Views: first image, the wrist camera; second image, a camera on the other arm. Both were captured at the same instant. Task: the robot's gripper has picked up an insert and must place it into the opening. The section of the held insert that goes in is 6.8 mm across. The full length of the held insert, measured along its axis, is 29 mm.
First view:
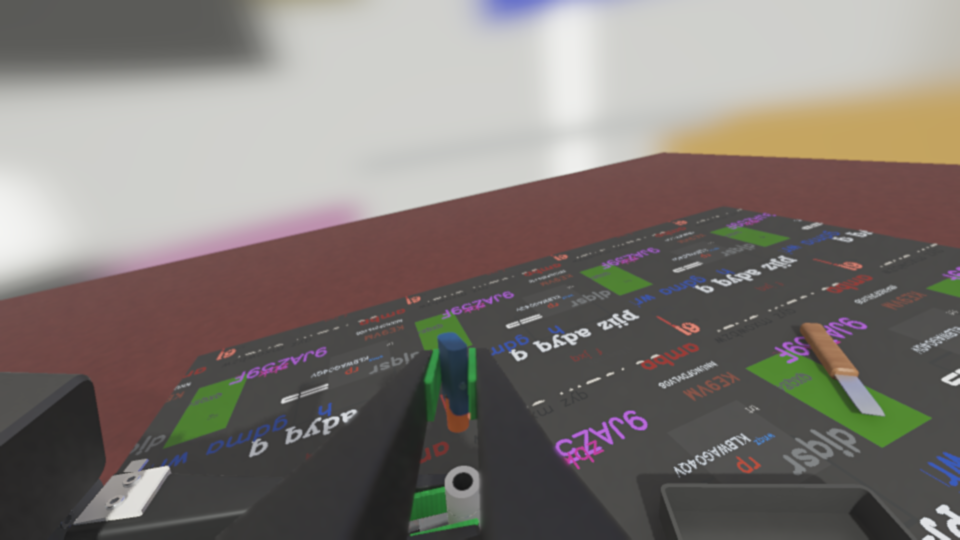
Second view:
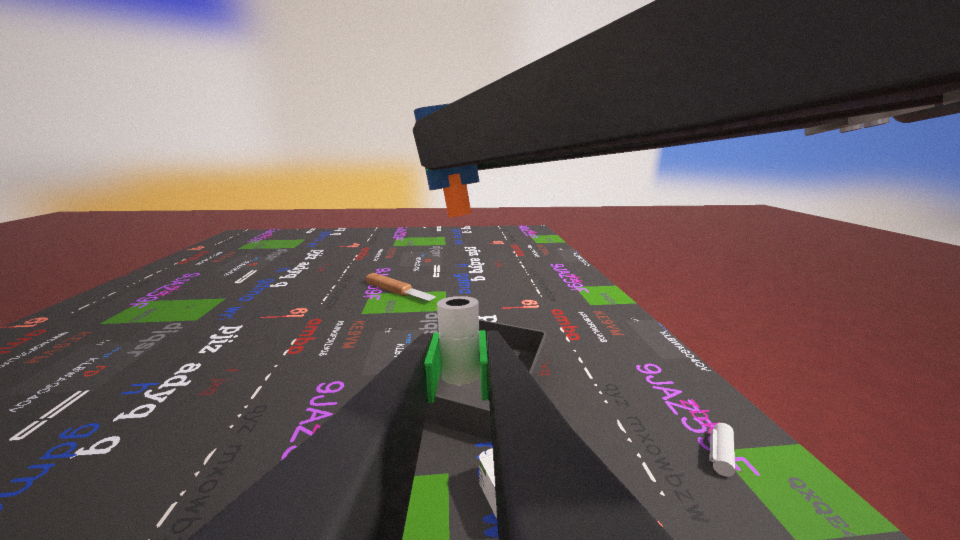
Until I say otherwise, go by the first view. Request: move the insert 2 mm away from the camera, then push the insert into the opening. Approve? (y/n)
No. Swing the insert's tail end 8 deg toward the camera, pivoting on its leading end. Then make that move, and guide it straight in.
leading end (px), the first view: [458, 425]
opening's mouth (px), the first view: [462, 481]
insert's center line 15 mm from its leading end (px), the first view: [455, 382]
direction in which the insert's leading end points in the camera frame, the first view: [0.06, 0.98, 0.21]
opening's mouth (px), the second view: [457, 302]
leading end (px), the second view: [460, 215]
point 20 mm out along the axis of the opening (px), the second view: [454, 236]
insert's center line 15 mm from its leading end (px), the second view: [450, 161]
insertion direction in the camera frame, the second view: [0.03, 0.97, 0.24]
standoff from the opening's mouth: 26 mm
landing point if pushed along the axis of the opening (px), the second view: [463, 302]
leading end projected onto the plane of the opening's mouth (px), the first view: [462, 486]
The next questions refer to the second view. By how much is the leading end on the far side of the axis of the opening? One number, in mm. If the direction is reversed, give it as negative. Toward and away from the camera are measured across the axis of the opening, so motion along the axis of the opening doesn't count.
-1
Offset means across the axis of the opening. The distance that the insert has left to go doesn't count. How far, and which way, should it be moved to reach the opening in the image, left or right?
2 mm left
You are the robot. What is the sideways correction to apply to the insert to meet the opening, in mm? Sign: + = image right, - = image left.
-2 mm
